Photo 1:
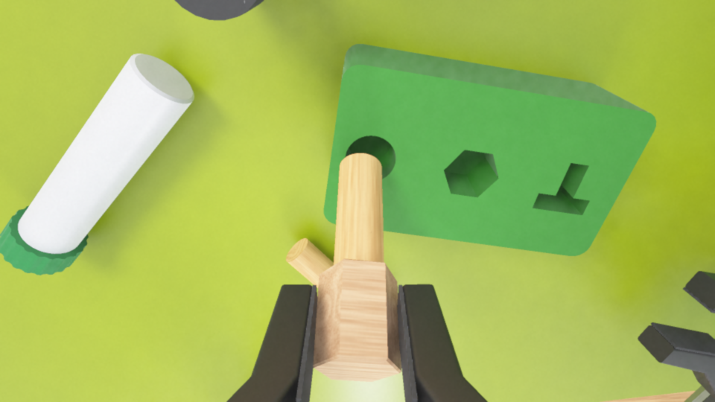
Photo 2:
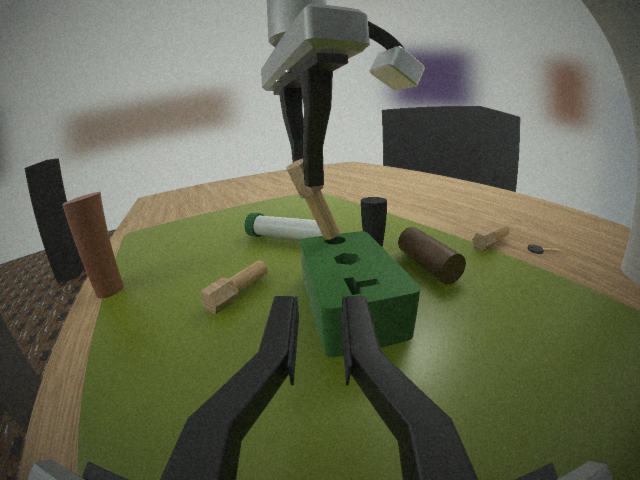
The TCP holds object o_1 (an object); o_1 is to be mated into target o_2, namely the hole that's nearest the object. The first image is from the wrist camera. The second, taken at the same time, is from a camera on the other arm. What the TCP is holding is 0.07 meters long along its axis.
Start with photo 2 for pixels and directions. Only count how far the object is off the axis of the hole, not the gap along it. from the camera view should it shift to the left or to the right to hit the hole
to the right

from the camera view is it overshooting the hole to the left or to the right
to the left

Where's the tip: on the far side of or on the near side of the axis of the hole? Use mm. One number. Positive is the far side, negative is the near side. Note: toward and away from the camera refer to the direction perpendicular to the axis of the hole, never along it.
3

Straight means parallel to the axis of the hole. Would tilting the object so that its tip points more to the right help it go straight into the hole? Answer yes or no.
no

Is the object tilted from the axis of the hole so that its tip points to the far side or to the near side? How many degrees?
far side, 7.3°
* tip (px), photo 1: [360, 168]
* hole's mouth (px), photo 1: [370, 159]
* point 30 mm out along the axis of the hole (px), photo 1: [372, 200]
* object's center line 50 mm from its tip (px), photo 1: [358, 298]
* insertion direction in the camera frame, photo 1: [0.00, -0.50, 0.86]
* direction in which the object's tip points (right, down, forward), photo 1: [0.02, -0.78, 0.62]
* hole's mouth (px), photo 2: [335, 240]
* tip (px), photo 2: [331, 234]
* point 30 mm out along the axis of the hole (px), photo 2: [333, 207]
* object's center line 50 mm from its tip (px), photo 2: [307, 184]
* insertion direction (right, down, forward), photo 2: [0.06, 0.93, 0.37]
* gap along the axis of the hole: 4 mm
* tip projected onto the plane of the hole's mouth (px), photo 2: [332, 239]
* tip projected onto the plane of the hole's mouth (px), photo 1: [360, 163]
